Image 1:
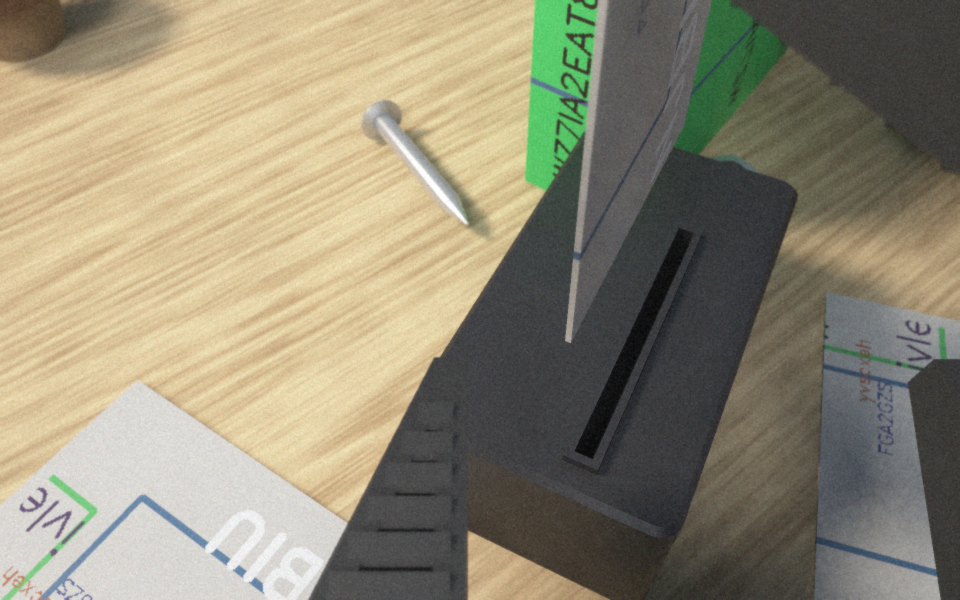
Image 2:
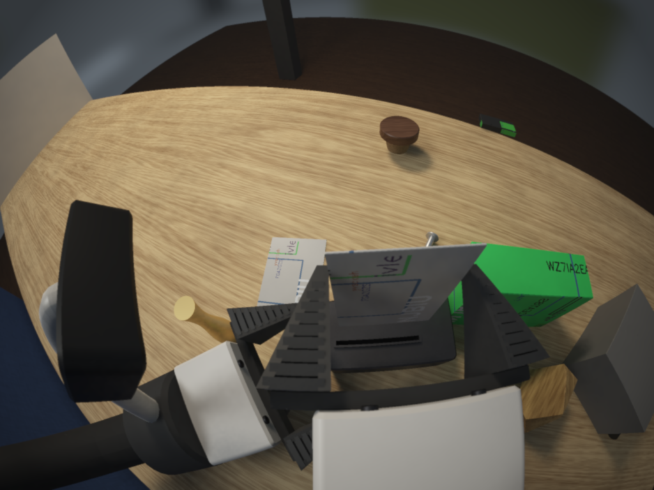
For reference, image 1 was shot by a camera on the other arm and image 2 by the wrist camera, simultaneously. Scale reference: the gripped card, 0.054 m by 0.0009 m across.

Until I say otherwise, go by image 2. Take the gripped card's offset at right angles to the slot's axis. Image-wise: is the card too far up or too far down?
Too far up

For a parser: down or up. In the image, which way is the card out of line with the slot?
up

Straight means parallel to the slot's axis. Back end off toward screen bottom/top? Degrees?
Toward screen top, 2°

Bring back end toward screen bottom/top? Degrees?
Toward screen bottom, 2°

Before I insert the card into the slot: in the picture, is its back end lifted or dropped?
Lifted

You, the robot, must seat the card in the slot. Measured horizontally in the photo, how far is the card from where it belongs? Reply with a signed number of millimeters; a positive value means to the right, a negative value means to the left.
+2.3 mm

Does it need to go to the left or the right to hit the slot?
left
